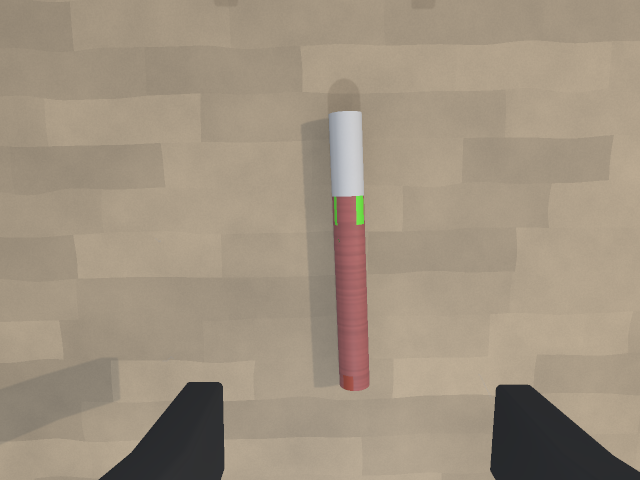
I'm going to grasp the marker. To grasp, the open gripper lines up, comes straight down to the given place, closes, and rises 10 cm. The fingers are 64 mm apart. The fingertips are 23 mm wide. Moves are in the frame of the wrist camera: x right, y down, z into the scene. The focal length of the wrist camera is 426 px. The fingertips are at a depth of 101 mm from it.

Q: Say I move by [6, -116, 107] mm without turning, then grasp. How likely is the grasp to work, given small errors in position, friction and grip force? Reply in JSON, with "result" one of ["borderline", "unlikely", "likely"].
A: {"result": "borderline"}

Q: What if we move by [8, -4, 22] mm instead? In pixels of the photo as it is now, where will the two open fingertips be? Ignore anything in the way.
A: [268, 379] and [489, 381]

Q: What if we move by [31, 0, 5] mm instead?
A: [351, 418] and [607, 420]

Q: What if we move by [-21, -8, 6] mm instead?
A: [145, 385] and [398, 387]

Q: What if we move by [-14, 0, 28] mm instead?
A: [199, 386] and [409, 388]

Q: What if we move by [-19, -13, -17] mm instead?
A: [110, 397] and [432, 400]
